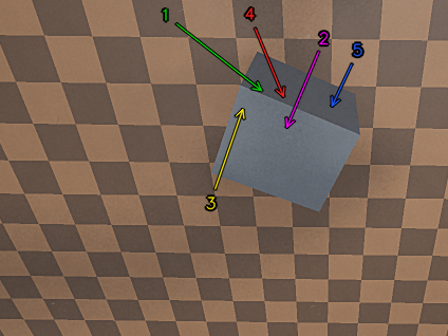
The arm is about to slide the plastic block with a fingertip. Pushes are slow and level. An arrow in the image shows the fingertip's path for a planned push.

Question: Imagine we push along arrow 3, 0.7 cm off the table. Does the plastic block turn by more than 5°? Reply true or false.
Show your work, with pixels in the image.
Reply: The push goes from [215, 189] to [242, 109].
In the image, it goes mostly up.
The center of mass is at [287, 131]. Projected to the push's height, it's at [290, 115].
The push's line passes left of the center of mass.
Pushing up, left of the center of mass, turns it clockwise.
Answer: true
